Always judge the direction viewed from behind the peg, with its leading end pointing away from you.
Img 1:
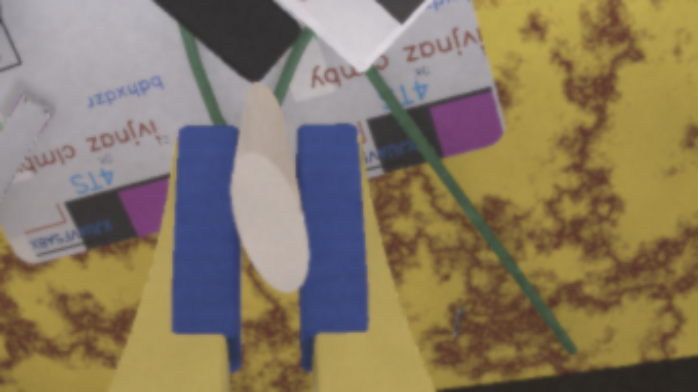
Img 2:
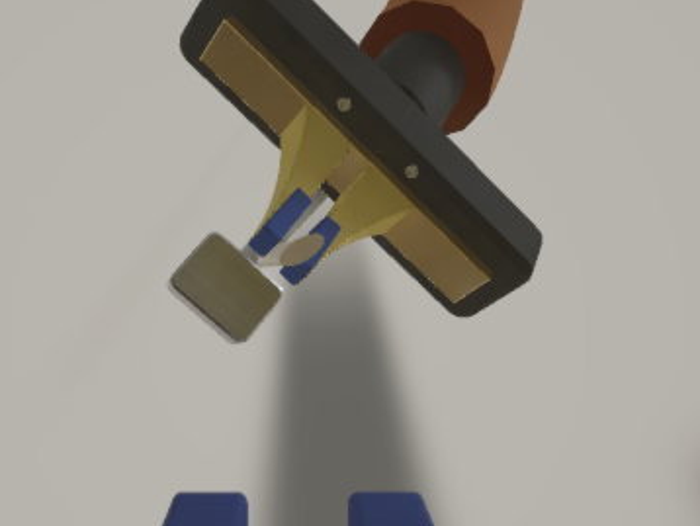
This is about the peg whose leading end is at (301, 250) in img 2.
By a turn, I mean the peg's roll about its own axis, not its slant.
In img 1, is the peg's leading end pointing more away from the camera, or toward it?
away
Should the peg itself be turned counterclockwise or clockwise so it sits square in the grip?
clockwise
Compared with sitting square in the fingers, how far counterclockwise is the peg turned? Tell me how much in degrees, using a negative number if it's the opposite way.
17
